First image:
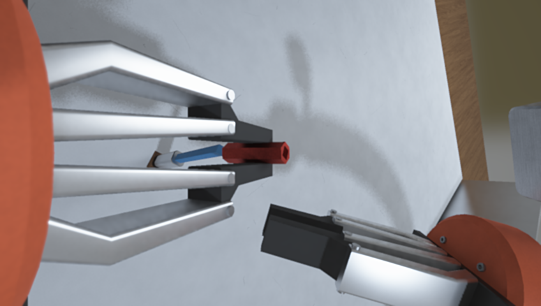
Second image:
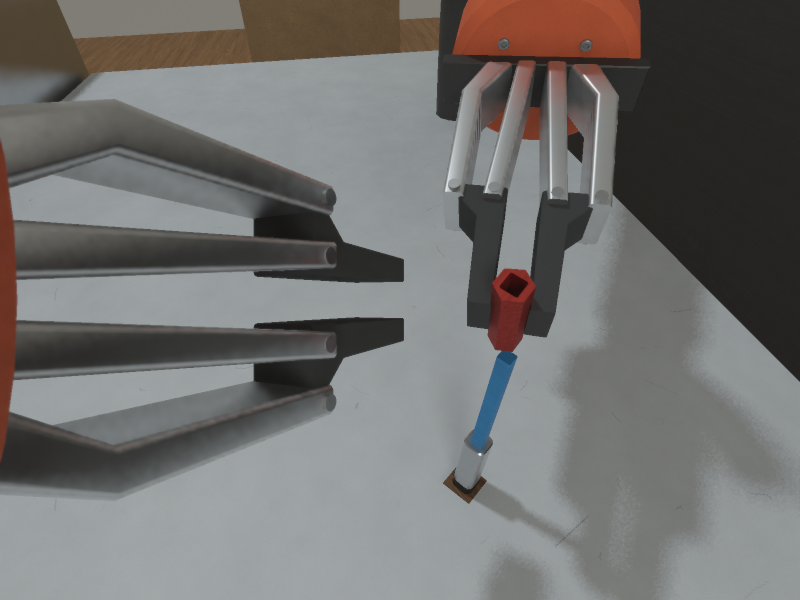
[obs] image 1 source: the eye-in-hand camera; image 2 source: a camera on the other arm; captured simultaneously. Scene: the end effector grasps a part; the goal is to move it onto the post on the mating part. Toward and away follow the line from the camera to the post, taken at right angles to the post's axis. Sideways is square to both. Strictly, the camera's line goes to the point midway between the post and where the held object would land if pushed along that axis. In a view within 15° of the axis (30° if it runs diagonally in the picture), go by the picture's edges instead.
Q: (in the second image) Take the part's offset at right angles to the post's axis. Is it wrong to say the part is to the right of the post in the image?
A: Yes
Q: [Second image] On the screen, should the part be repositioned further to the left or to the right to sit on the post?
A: It should be repositioned further to the right.
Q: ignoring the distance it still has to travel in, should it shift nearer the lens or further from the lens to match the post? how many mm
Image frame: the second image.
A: nearer the lens, 0.9 mm
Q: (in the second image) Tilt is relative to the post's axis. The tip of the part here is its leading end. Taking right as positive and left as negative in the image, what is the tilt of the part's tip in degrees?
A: 3°
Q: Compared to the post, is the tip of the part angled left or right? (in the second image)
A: Right.
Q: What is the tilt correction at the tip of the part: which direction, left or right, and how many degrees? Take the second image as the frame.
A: Left, 3°
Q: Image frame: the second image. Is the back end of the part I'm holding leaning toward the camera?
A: Yes.
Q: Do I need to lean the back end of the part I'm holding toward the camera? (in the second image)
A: No.
